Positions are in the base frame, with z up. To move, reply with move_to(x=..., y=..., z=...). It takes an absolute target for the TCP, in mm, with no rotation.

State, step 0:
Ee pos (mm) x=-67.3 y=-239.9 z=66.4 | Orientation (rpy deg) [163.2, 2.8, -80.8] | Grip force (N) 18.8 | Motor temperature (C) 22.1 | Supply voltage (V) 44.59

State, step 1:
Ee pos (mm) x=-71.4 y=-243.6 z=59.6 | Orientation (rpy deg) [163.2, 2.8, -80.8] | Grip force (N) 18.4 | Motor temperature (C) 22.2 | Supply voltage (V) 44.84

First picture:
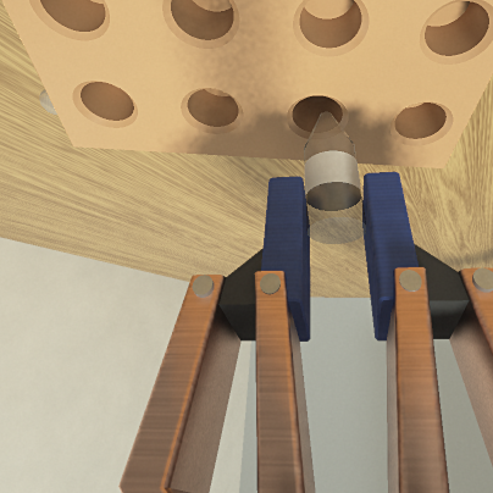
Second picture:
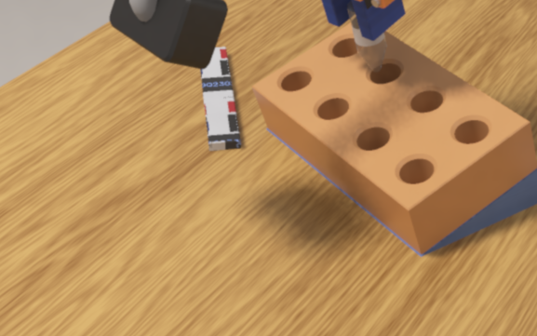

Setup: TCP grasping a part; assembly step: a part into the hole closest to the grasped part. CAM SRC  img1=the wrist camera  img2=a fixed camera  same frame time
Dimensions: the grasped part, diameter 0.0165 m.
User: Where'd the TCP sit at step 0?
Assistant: x=-67.3 y=-239.9 z=66.4
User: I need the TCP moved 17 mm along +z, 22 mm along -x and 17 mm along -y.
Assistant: move_to(x=-93.4, y=-260.6, z=76.6)
